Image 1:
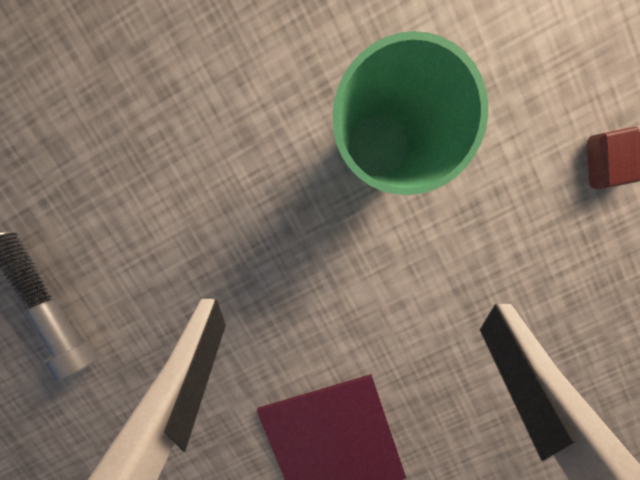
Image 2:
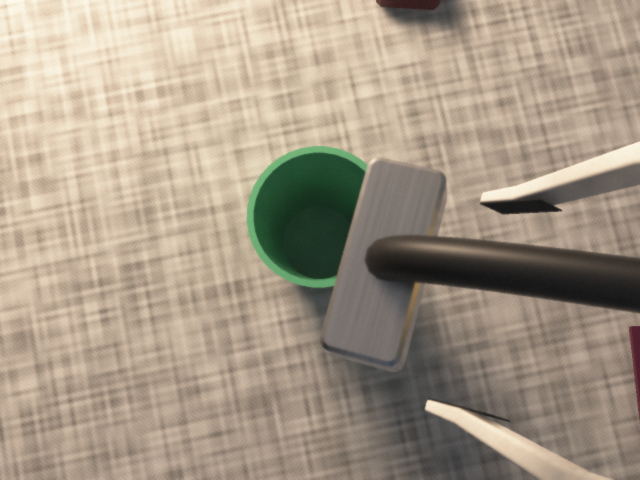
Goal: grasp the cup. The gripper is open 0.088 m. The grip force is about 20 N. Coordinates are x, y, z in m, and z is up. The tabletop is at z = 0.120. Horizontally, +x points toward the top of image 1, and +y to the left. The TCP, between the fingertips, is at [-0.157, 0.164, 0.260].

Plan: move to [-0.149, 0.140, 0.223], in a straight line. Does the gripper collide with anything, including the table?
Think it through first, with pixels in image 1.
Path of the gripper's tip: [353, 314] to [396, 263]
Height above the table: 0.140 m to 0.103 m
Nothing is in the way.
Answer: No.

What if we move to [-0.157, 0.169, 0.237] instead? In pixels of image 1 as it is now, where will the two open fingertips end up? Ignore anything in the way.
[228, 289] and [441, 293]

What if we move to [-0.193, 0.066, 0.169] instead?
[419, 309] and [553, 312]

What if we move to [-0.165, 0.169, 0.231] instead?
[234, 303] and [434, 306]

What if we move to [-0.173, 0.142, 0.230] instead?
[295, 319] and [493, 323]

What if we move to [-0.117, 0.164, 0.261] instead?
[213, 191] and [499, 194]

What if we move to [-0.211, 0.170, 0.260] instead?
[212, 453] and [454, 459]

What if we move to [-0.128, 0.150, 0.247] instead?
[269, 222] and [513, 225]

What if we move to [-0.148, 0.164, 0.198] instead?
[261, 250] and [423, 253]
